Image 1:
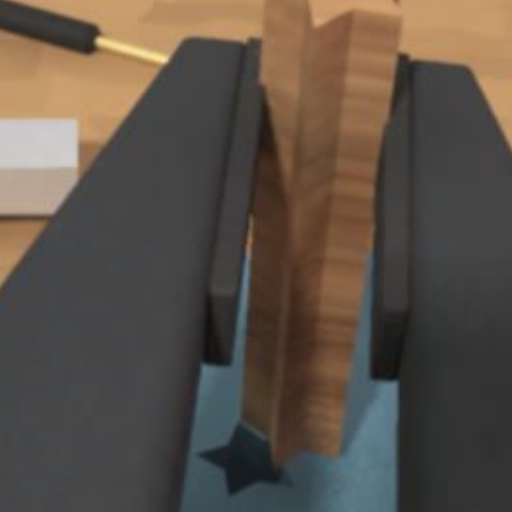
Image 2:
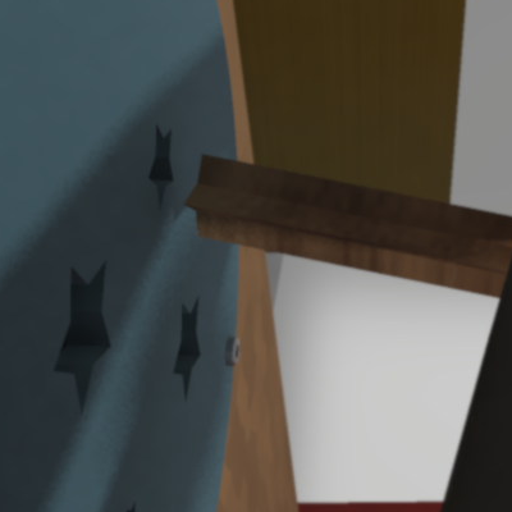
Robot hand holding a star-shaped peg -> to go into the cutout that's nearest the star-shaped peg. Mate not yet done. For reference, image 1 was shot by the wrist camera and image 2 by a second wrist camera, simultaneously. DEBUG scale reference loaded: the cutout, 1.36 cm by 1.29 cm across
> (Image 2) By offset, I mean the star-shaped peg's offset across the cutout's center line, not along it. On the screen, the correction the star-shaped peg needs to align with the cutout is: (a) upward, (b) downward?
(a) upward

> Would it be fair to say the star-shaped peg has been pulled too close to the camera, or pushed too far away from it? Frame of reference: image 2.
pushed

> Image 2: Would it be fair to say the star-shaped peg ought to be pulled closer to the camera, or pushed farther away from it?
pulled

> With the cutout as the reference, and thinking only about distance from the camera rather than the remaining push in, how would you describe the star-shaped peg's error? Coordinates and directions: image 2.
Further from the camera than the target

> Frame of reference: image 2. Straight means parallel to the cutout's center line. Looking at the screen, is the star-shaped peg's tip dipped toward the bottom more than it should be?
No

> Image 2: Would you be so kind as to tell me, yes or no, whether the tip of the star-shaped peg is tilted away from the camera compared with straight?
Yes

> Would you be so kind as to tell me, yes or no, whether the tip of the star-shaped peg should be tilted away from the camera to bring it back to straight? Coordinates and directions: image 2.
No
